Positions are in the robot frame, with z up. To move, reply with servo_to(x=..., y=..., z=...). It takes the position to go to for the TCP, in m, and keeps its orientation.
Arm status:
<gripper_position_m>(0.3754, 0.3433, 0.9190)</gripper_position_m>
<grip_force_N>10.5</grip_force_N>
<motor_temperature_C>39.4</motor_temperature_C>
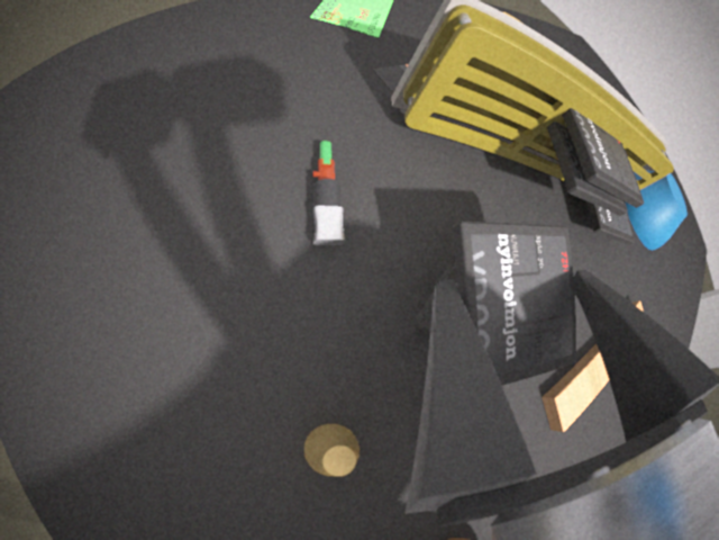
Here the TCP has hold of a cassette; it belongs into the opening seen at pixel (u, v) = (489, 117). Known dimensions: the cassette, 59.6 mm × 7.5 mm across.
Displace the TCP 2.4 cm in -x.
servo_to(x=0.3514, y=0.3433, z=0.9190)
